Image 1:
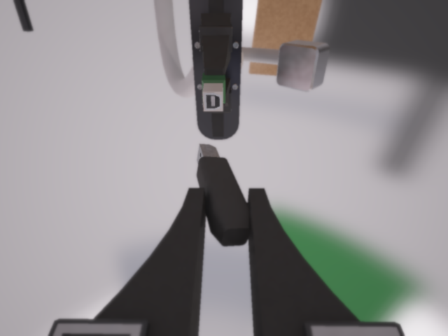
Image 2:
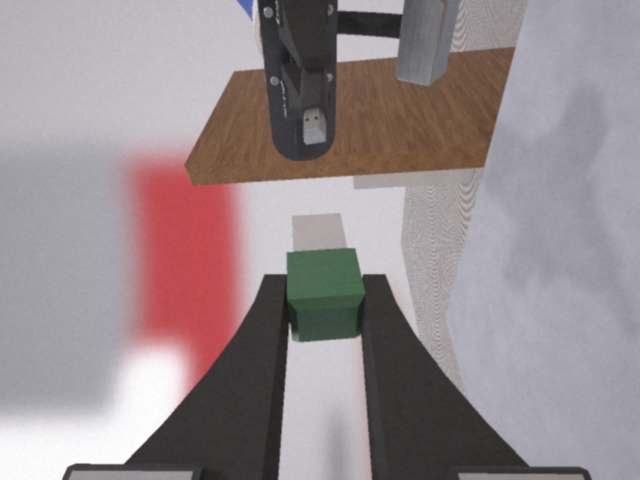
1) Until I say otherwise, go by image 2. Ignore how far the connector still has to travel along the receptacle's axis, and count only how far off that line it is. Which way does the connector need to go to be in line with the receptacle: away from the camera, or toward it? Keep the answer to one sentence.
It needs to go toward the camera.
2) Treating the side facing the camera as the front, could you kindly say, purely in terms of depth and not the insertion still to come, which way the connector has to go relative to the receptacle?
Toward the front
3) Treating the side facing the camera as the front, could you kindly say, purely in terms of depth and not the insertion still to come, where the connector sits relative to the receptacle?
Behind it
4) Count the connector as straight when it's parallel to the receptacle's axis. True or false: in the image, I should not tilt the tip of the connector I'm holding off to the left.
True
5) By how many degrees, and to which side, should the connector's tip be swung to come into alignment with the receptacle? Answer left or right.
7 degrees, right
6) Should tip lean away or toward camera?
toward
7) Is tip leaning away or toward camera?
away
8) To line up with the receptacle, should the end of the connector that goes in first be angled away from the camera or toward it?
toward
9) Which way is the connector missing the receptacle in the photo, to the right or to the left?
It's missing it to the right.
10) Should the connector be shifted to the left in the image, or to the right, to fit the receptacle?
It should be shifted to the left.
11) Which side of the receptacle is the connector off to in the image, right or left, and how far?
Right, 3.0 mm
